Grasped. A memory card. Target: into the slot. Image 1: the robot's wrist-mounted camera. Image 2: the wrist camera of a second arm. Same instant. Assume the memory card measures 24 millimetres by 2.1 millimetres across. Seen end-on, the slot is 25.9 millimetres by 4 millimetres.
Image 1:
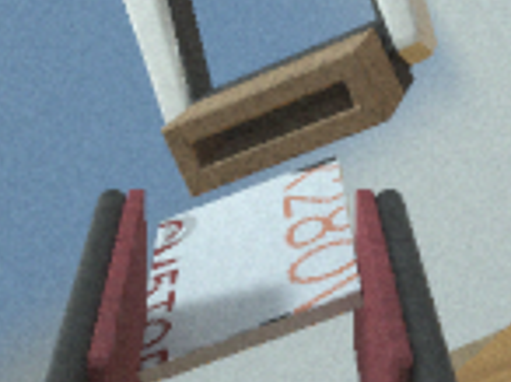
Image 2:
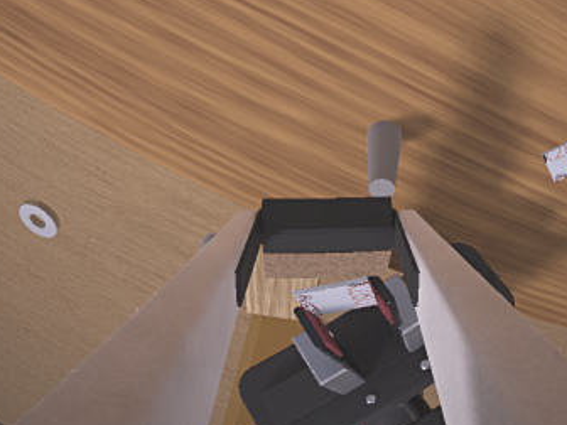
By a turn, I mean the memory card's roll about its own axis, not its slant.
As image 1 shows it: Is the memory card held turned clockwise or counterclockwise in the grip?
Counterclockwise
